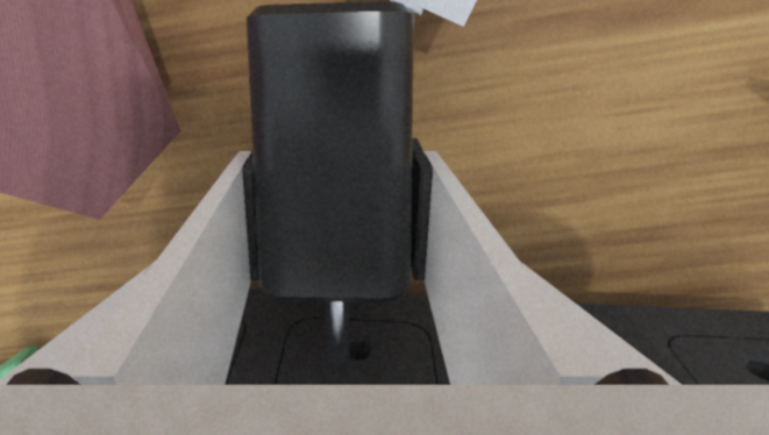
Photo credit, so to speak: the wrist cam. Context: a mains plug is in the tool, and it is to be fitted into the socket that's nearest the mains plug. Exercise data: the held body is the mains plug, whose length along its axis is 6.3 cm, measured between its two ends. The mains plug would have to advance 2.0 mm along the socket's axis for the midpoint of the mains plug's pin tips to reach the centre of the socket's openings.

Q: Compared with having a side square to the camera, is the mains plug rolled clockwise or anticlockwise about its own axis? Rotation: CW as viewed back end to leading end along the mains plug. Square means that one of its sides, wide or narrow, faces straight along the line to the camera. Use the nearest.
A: Clockwise

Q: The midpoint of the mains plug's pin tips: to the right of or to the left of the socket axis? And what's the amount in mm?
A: 3 mm left

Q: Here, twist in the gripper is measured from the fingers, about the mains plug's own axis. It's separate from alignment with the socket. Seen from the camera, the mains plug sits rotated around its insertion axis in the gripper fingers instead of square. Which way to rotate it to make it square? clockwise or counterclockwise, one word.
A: counterclockwise

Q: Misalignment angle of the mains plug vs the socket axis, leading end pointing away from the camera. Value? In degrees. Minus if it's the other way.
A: -10

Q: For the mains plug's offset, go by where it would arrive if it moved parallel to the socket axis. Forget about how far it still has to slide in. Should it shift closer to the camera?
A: Yes

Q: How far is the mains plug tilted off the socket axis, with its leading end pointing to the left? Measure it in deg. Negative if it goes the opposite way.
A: -1

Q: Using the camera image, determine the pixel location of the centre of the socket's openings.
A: [355, 385]

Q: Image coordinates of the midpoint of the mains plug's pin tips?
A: [341, 332]

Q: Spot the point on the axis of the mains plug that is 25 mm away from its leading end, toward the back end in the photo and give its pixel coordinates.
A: [339, 215]

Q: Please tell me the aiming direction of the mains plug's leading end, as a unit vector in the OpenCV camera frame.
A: [0.02, 0.98, 0.20]

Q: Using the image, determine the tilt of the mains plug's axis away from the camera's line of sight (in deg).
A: 60

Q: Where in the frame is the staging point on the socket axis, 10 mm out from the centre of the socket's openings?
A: [356, 341]

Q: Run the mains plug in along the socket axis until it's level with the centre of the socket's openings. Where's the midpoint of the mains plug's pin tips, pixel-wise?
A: [341, 340]
